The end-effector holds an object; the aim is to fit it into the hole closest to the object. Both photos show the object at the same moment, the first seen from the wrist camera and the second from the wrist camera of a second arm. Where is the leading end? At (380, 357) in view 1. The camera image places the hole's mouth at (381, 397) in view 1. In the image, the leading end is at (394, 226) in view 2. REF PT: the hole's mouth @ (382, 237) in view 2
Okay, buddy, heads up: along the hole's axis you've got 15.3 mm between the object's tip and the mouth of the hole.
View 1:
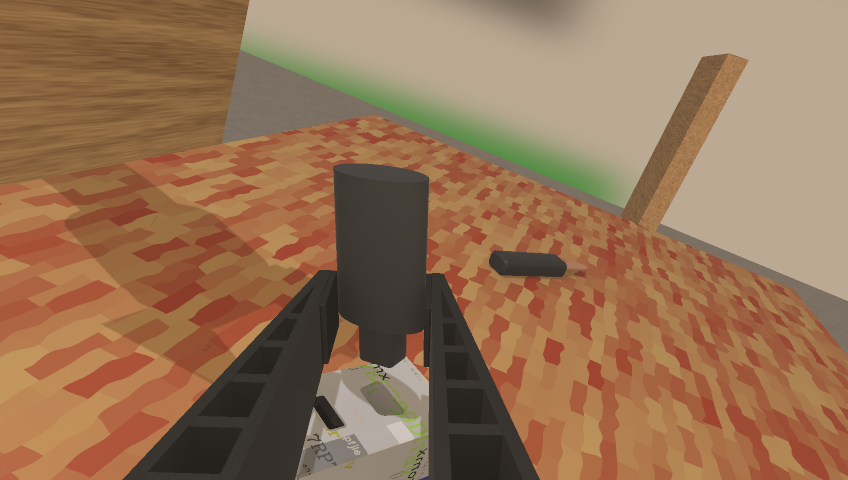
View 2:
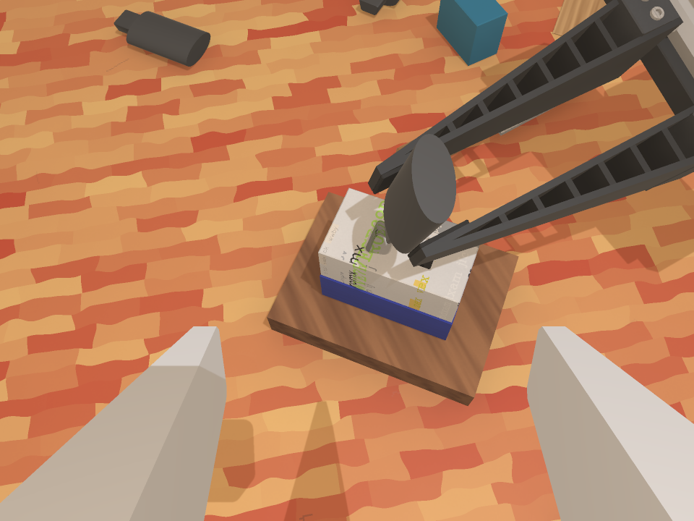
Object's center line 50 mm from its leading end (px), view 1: (380, 194)
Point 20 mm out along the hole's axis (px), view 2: (384, 212)
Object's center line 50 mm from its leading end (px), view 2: (428, 184)
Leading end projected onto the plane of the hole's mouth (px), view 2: (392, 244)
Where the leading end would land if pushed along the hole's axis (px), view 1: (366, 397)
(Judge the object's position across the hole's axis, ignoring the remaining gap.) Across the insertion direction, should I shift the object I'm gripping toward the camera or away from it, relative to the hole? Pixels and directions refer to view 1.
I should shift it away from the camera.
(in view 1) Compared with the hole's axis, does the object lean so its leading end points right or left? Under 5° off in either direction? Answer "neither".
Right
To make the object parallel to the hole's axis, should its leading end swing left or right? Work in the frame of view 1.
Left
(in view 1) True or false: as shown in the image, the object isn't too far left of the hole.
False
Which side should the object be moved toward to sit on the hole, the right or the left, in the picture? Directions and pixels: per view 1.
right
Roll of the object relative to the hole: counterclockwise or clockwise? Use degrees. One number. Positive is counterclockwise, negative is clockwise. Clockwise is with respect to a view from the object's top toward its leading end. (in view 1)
27.9
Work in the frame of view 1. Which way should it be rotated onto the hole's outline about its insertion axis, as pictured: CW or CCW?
CW
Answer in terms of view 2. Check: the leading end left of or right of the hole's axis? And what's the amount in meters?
Right, 0.004 m
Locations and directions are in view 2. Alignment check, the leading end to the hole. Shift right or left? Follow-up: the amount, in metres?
Left, 0.004 m
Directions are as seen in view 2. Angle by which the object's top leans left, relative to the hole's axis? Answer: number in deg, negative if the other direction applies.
-9.7
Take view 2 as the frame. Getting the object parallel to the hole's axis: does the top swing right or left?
Left
